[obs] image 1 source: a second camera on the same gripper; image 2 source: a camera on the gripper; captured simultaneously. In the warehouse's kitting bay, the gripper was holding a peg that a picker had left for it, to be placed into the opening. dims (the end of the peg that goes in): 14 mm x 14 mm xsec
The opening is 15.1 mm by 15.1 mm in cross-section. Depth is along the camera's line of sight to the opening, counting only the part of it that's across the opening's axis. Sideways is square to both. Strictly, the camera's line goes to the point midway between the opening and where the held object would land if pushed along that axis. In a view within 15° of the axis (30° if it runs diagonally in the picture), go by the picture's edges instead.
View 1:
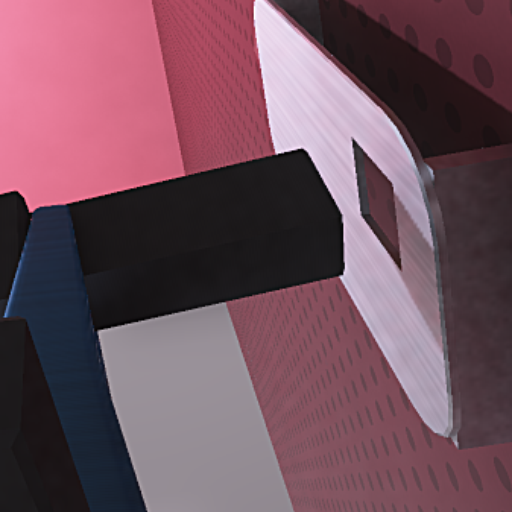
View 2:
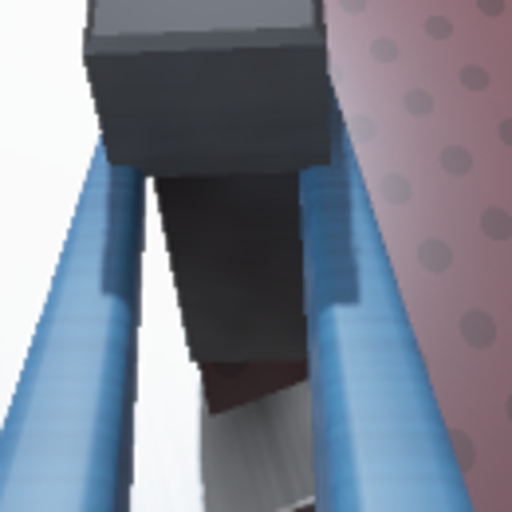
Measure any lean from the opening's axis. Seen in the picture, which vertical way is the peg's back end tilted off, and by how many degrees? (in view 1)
Down, 3°
